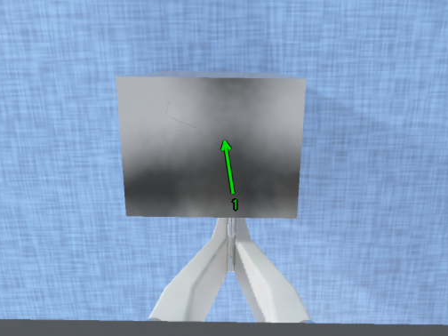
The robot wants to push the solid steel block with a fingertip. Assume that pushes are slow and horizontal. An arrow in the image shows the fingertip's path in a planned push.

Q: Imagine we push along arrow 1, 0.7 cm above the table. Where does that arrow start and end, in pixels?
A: From [232, 192] to [224, 142]

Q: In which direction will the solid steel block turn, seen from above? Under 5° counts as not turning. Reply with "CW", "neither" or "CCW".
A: neither
